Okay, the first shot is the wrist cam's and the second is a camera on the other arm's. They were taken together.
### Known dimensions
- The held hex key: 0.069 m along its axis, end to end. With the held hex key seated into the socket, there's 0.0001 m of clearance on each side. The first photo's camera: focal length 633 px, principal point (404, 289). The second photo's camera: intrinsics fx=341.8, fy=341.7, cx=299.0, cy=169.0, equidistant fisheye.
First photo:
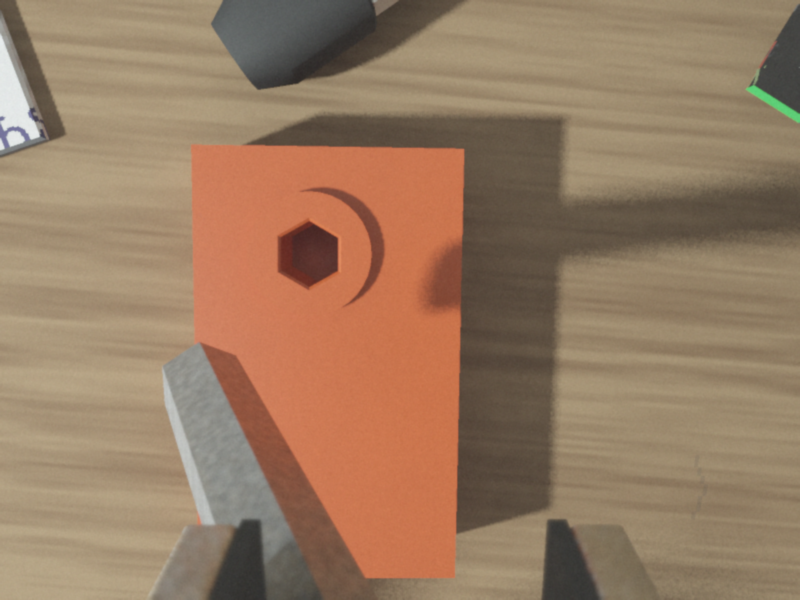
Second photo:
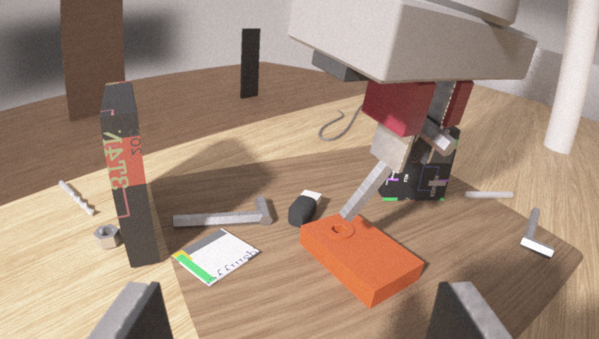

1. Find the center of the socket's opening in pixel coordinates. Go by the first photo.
(309, 254)

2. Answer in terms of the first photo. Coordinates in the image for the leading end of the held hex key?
(200, 376)

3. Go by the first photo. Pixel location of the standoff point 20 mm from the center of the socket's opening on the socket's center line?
(287, 260)

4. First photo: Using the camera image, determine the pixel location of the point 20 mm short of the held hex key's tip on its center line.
(240, 468)

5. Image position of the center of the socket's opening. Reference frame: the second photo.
(339, 228)

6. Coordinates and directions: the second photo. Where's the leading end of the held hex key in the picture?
(345, 217)

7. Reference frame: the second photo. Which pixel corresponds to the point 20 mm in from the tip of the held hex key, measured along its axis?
(367, 189)

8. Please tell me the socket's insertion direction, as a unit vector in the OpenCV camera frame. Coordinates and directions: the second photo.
[-0.06, 0.90, 0.42]

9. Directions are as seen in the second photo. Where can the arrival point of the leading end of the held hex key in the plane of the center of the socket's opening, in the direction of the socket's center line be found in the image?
(340, 245)

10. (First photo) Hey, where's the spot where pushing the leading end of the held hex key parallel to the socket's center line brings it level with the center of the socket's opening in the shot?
(240, 346)

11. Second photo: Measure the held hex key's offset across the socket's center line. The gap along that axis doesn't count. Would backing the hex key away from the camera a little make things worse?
No

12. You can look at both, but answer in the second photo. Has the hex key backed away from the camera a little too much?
No

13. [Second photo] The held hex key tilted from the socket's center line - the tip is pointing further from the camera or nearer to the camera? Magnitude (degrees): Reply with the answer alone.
nearer, 9.3°

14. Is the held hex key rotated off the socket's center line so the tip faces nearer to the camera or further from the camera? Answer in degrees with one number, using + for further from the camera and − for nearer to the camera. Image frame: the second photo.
-9.3

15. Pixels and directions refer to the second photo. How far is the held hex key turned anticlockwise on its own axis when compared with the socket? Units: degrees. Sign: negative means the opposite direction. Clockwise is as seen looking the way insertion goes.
0.8

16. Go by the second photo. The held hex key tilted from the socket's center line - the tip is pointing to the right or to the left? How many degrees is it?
left, 29.0°

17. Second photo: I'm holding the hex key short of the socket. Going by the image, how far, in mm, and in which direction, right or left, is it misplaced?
2 mm, right

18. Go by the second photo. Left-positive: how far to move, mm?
2 mm
